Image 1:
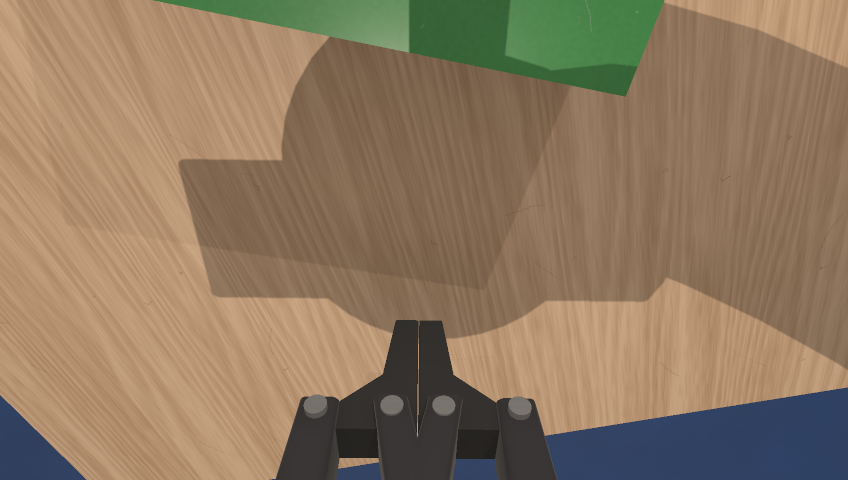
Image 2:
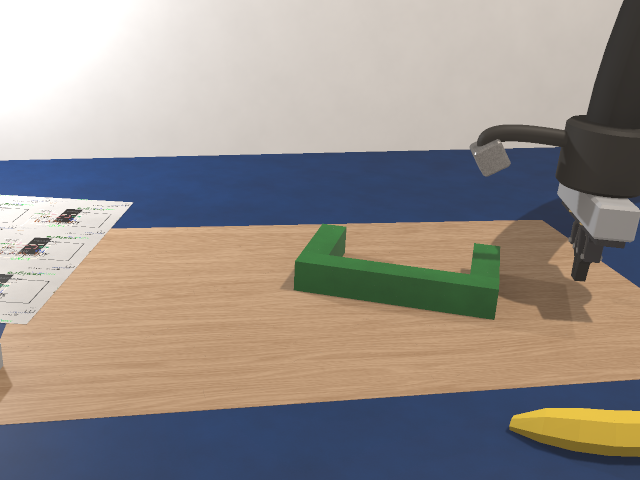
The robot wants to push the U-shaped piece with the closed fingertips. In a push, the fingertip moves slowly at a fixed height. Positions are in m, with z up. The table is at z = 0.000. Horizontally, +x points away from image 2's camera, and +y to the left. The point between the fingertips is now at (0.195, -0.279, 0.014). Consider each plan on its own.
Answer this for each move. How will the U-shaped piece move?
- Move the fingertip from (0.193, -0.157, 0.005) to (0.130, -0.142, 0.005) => It slides, and turns clockwise by about 25° (seen from above).
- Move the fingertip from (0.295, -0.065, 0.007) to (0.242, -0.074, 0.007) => It slides, and turns counterclockwise by about 10° (seen from above).
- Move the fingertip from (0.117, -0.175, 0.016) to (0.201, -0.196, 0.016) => It slides, and turns counterclockwise by about 30° (seen from above).
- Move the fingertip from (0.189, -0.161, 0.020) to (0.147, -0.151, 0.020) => It slides, and turns clockwise by about 15° (seen from above).
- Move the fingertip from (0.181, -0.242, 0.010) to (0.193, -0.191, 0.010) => It slides along with almost no turn.
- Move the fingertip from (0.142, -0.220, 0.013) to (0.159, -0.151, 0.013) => It slides, and turns clockwise by about 5° (seen from above).
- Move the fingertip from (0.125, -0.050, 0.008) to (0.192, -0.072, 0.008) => It slides, and turns clockwise by about 15° (seen from above).
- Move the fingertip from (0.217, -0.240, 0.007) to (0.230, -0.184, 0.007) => It slides, and turns counterclockwise by about 10° (seen from above).
